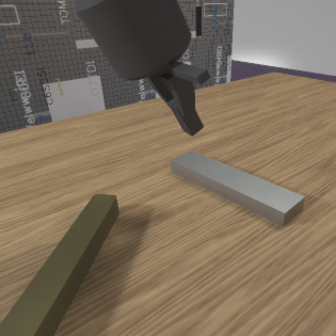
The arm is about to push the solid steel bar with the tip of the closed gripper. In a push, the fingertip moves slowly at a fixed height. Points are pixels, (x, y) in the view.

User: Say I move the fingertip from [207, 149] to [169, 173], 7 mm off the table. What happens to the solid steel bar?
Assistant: It slides, and turns counterclockwise by about 35° (seen from above).
